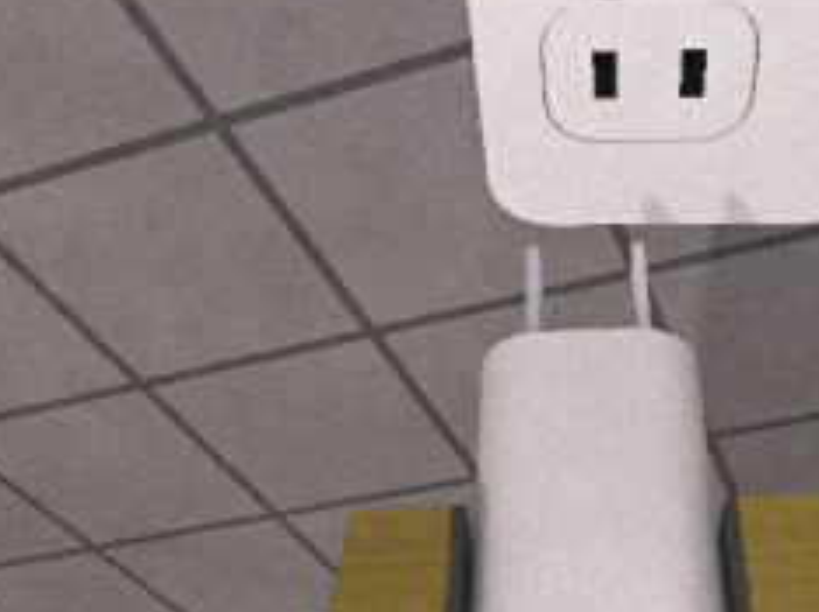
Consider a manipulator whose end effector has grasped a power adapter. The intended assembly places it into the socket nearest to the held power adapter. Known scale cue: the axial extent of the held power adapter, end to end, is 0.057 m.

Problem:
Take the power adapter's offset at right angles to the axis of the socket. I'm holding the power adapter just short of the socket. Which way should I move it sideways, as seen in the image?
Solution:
Right.

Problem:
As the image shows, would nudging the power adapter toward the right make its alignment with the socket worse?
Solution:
No

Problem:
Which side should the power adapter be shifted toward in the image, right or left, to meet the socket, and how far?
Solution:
Right, 8.8 mm

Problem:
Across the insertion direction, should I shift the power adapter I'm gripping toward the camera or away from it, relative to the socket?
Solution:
I should shift it toward the camera.

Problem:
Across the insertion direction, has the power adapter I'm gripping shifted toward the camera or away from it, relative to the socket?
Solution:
It has shifted away from the camera.

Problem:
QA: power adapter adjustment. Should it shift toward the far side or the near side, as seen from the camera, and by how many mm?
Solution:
Near side, 1.2 mm

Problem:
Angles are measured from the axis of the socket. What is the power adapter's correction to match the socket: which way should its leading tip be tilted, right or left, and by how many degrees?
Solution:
Right, 2 degrees

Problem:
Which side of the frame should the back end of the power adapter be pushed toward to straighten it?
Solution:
Left
